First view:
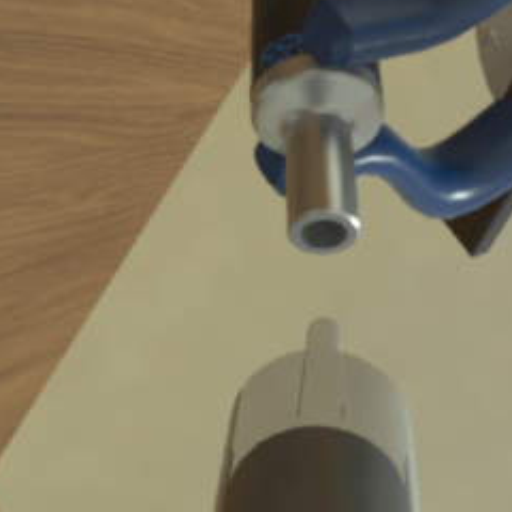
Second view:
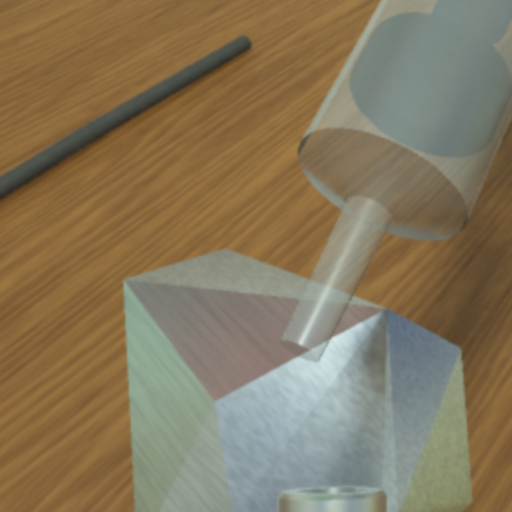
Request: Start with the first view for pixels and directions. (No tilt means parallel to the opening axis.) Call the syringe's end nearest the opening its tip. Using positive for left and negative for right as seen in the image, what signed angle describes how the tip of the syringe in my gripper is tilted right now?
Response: -2.7°
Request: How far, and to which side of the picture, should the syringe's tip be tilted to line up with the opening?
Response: 2.7° to the left
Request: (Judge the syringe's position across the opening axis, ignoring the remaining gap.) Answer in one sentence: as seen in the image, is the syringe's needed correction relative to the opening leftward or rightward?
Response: Its needed correction is rightward.
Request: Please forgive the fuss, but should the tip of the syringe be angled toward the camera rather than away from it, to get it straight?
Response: Yes
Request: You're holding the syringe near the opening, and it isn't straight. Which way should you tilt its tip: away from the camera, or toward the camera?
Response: toward
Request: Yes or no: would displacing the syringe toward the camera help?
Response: Yes
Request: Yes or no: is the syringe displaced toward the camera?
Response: No
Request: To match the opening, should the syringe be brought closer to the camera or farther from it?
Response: Closer
